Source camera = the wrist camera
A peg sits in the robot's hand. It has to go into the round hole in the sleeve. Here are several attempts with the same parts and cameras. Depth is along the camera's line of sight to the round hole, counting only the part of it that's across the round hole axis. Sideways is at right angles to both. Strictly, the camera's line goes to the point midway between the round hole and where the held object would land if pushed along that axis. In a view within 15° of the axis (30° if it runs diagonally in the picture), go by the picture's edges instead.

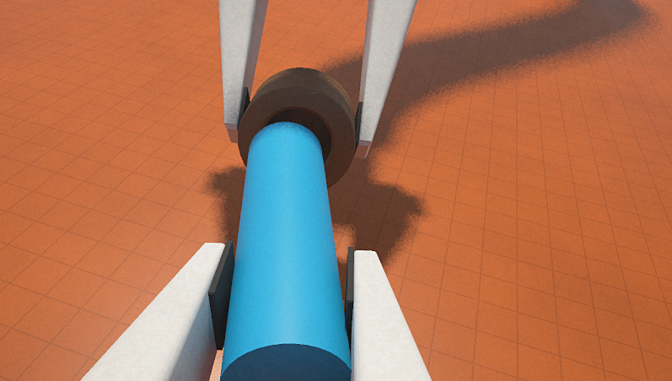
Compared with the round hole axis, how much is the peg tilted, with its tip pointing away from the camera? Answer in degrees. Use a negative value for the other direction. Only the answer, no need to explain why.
-4

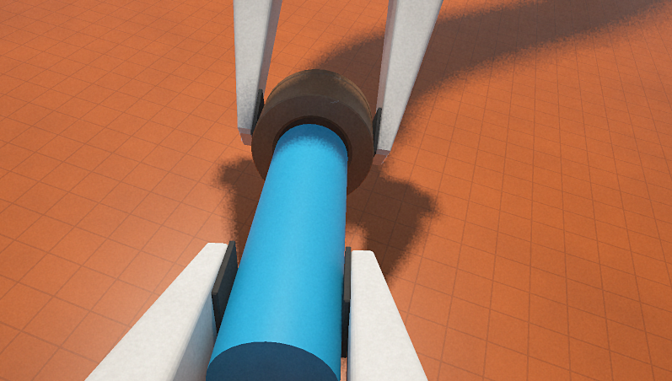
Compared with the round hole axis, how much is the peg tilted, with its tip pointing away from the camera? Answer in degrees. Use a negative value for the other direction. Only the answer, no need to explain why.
0
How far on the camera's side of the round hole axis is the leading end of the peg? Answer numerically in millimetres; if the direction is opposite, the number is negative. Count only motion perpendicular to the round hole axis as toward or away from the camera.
0

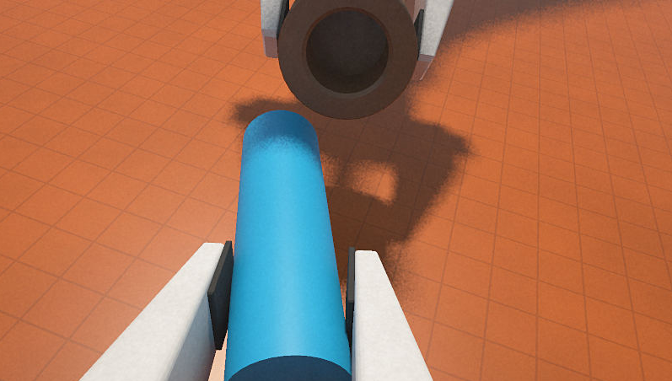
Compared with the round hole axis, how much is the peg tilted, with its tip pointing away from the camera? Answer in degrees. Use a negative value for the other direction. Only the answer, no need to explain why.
-4
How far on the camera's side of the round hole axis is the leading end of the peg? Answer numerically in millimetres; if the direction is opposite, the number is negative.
-29

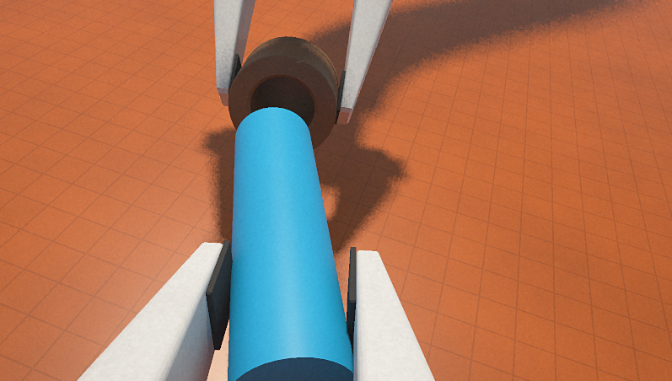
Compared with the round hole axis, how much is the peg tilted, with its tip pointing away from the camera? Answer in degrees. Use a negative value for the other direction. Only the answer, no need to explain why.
-2
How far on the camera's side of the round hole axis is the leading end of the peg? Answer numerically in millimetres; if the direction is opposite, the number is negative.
2

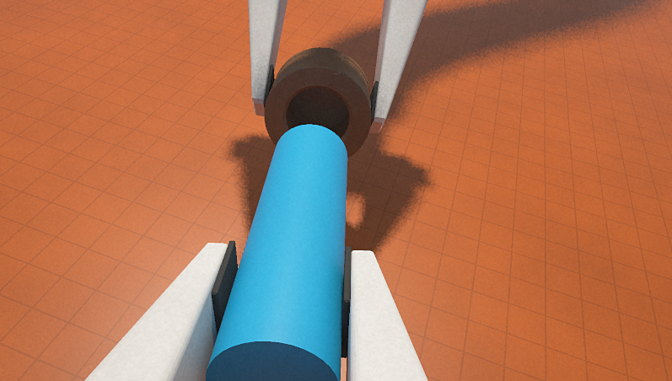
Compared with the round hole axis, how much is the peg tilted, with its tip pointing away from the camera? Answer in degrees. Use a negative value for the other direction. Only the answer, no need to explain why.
0
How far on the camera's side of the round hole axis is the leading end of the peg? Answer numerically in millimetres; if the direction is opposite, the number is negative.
0

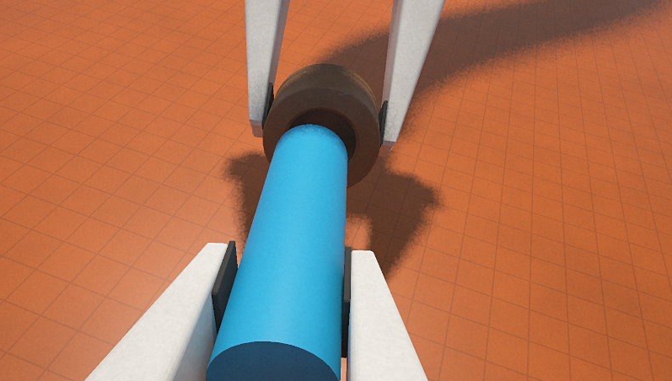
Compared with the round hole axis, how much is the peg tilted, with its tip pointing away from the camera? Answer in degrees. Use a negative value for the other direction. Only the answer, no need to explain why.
0

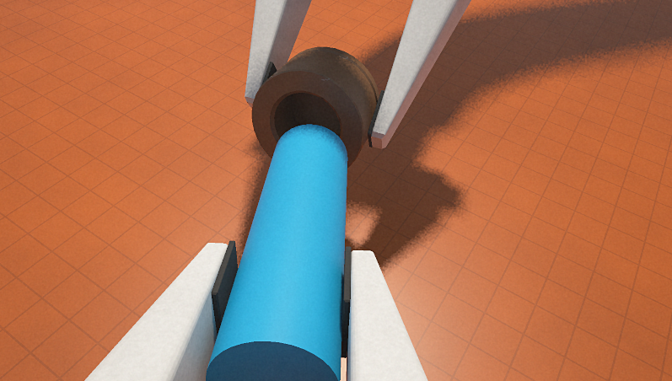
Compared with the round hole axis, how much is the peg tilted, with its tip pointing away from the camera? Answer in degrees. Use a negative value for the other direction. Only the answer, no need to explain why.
10
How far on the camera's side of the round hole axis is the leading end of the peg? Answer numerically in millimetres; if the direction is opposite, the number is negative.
0

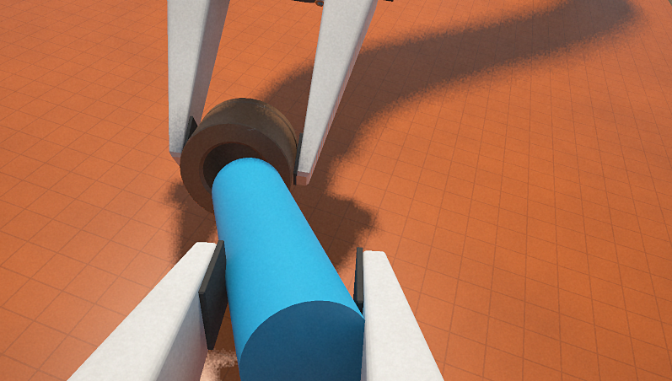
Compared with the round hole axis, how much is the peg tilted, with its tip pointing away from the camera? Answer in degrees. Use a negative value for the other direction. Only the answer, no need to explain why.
17
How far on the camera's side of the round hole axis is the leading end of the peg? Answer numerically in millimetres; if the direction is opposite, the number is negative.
4
